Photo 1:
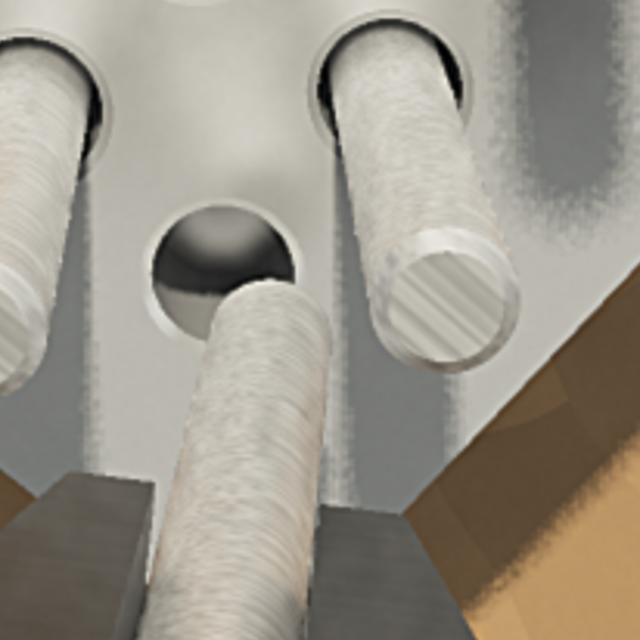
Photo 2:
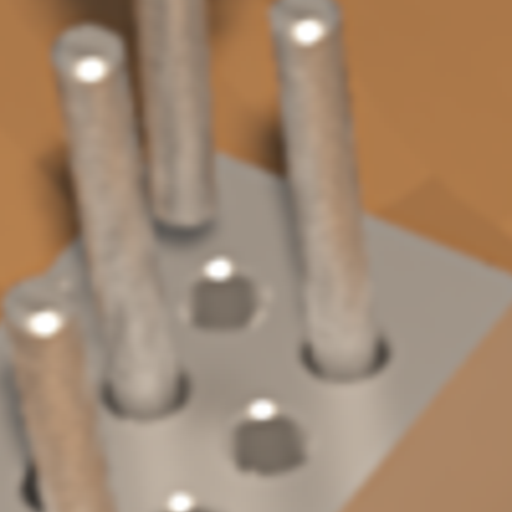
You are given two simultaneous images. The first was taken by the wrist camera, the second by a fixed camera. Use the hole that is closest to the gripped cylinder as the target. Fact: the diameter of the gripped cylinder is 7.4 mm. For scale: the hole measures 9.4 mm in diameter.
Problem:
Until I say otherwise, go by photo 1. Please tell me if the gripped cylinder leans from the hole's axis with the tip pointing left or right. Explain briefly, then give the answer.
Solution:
Tip at x=272, y=335
30 mm back along its center line: x=244, y=493
If it were straight, that would be at x=282, y=500
The difference has a component of 37.7 px left
At about 19.54 px/mm, that's 37.7 / 19.54 = 1.9 mm
Its tail end leans asin(1.9 / 30) = 4° that way, so its tip points right
=> right
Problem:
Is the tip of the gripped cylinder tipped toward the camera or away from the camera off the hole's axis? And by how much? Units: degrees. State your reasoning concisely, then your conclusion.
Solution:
If it were straight, the gripped cylinder would be seen about 16° from end-on
It's seen about 16° from end-on
Its tail end leans 16 - 16 = 0°
=> 0 degrees
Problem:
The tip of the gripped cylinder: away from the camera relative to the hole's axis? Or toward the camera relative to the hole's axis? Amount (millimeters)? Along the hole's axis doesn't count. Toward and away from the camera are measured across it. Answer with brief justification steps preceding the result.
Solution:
Photo 1: tip at x=272, y=335, hole at x=223, y=278
Photo 2: tip at x=184, y=208, hole at x=223, y=297
Let g be the gap along the axis, d the offset away from photo 1's camera, and s the offset to the right in photo 1
s ≈ 2.9 mm
In photo 1 it looks 3.5 mm out along the axis: 0.26 g + 0.96 d - 0.03 s = 3.5
In photo 2 it looks 10.1 mm out along the axis: 0.72 g + 0.7 d - 0.05 s = 10.1
Solving: g = 14.4 mm, d = -0.2 mm
=> toward, 0.2 mm
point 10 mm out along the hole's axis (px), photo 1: x=223, y=320
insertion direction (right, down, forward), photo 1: [-0.10, -0.39, 0.92]
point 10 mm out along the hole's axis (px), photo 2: x=214, y=233
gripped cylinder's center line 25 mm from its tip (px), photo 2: x=173, y=35
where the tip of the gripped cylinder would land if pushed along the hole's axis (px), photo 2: x=198, y=303
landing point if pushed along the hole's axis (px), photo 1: x=268, y=272
